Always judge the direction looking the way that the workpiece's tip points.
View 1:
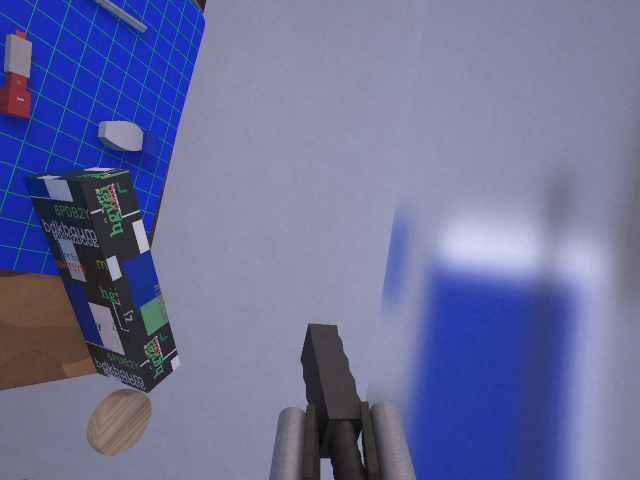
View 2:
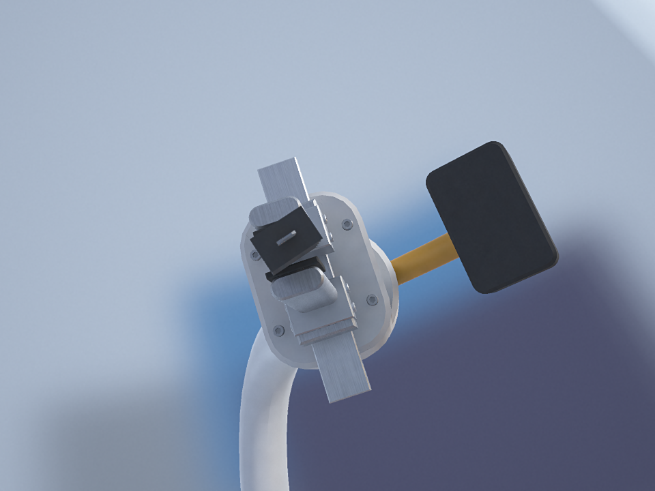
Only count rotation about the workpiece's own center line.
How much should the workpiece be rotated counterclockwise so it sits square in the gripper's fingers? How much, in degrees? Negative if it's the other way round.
17
